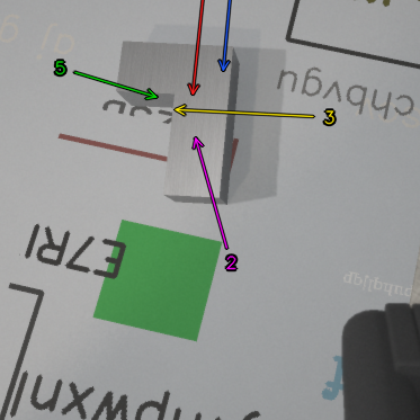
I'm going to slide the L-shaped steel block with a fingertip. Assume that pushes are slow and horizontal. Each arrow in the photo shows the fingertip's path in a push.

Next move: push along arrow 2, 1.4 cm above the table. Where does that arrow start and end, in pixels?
From [226, 248] to [195, 138]

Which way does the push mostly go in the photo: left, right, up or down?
up

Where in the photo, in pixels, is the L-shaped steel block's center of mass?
[190, 111]

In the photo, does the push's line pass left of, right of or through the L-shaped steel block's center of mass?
Through it

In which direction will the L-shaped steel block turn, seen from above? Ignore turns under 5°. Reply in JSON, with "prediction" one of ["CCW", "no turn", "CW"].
{"prediction": "no turn"}
